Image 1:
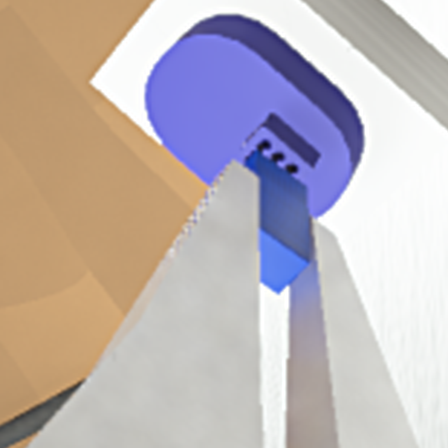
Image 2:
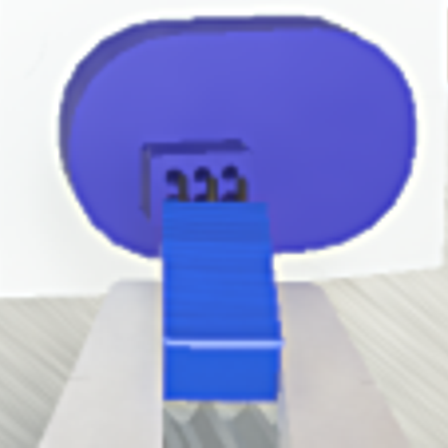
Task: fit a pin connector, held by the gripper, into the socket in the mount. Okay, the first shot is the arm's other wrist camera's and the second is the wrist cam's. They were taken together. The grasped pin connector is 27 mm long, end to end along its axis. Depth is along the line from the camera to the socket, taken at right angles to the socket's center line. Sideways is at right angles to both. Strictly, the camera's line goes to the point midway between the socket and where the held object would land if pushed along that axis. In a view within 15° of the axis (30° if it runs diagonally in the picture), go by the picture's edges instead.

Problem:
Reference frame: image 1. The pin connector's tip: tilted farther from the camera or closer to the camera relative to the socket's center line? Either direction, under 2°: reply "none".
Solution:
farther
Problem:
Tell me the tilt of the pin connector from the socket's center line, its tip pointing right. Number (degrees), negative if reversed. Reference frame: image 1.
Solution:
-13
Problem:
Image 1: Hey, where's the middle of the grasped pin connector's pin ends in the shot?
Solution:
(268, 163)
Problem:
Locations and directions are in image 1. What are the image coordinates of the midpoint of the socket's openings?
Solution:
(274, 162)
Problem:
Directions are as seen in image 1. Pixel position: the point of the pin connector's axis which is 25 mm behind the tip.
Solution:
(266, 250)
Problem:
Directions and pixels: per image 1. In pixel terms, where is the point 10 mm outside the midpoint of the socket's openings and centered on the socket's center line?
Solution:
(250, 197)
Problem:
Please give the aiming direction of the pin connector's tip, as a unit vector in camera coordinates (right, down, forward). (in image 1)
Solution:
[-0.02, -0.35, 0.94]
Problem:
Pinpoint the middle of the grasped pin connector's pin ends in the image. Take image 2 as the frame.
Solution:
(211, 191)
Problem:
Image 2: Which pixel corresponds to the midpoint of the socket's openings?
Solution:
(202, 188)
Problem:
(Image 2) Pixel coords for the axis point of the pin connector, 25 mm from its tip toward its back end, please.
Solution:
(220, 356)
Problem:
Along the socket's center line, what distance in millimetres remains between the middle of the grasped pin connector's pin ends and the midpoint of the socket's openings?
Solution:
1.1 mm
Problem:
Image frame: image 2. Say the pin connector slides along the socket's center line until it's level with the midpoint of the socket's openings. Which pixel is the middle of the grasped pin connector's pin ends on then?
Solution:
(208, 188)
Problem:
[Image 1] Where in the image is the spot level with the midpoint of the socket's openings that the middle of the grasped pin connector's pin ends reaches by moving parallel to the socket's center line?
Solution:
(270, 159)
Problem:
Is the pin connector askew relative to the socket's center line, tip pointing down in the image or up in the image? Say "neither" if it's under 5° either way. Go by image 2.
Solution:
up
